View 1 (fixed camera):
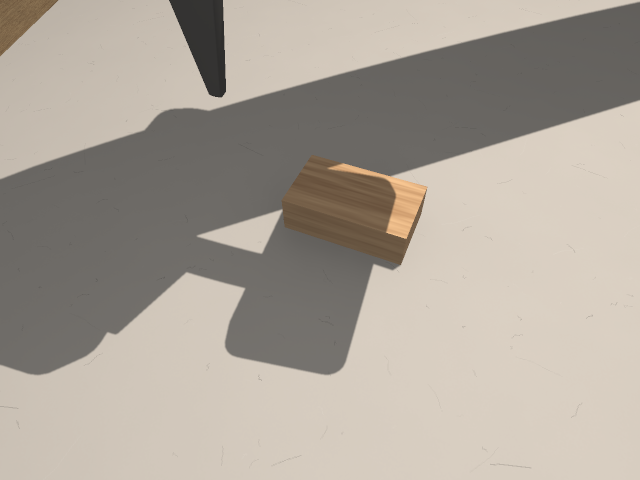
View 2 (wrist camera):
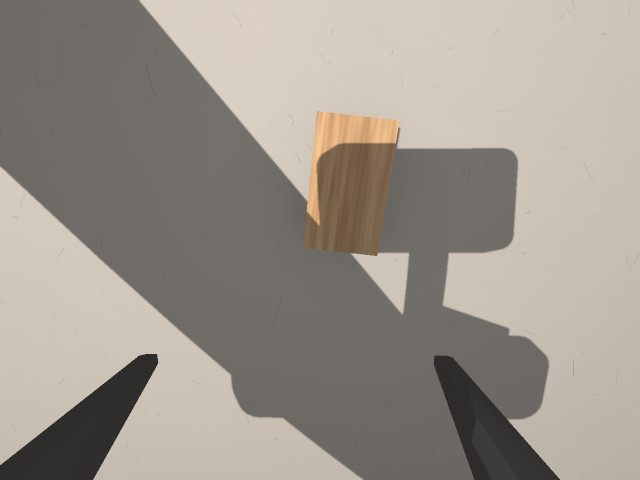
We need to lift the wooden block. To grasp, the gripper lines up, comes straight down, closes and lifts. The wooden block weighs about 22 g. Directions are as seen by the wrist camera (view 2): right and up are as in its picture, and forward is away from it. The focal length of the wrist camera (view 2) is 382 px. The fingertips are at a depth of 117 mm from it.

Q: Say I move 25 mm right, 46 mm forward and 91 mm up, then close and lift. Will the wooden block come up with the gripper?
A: No.
